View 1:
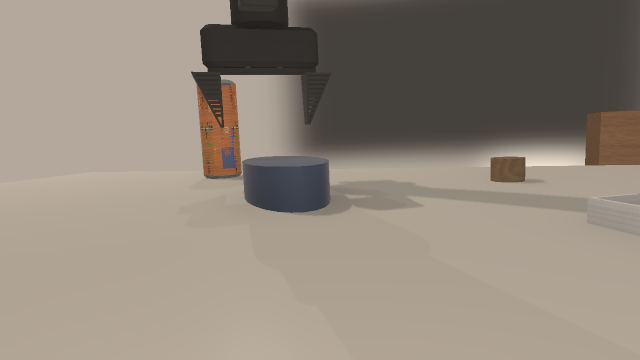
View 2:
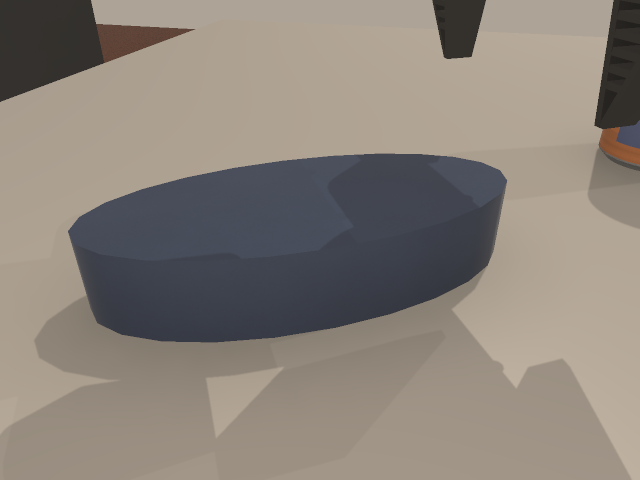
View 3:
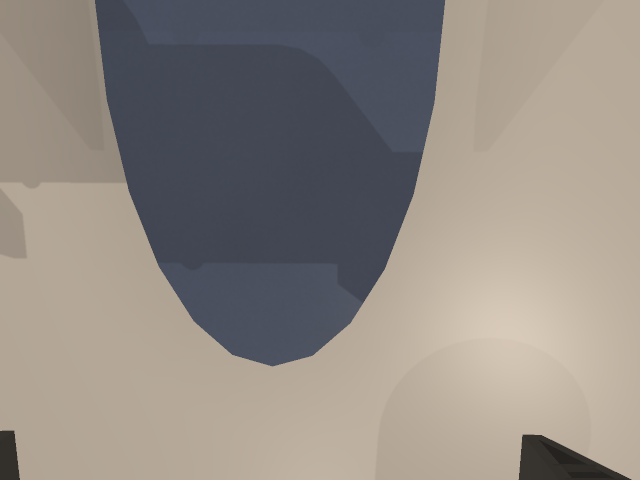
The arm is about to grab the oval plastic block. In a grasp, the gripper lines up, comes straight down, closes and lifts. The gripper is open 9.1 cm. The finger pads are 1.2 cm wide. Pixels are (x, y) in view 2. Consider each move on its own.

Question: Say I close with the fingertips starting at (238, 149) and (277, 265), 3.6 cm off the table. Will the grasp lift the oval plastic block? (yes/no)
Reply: no

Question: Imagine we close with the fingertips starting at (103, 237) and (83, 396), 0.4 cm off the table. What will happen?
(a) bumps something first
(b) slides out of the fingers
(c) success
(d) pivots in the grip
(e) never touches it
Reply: b

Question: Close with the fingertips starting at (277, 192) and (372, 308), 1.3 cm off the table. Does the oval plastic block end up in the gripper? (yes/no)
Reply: yes

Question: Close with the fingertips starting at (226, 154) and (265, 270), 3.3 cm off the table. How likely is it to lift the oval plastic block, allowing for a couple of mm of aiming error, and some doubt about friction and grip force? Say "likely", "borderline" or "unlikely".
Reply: borderline

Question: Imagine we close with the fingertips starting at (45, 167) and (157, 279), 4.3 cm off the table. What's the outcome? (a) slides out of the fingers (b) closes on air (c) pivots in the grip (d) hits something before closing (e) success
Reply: b

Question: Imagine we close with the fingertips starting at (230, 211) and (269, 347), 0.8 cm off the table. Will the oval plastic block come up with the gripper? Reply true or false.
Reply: true

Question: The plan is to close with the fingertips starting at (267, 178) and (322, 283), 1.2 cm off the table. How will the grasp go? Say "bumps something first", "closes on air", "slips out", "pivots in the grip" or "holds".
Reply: bumps something first

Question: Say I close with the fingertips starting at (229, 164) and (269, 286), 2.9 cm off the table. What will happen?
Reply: It's held firmly, and lifts cleanly.

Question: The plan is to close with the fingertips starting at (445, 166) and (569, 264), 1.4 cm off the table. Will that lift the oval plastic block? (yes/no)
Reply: no

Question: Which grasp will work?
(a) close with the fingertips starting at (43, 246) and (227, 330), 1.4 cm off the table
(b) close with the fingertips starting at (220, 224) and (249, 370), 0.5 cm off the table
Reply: (b)

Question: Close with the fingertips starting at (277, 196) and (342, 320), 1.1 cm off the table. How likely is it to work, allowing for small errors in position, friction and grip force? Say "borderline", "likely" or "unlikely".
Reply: likely

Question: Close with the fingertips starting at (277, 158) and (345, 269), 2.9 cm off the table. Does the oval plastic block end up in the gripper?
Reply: Yes
